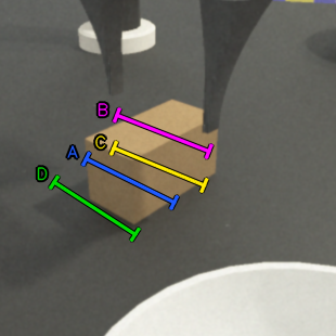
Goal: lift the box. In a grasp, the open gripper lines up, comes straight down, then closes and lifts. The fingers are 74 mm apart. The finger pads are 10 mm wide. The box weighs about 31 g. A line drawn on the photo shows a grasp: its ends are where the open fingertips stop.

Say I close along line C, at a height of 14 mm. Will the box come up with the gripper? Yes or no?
Yes
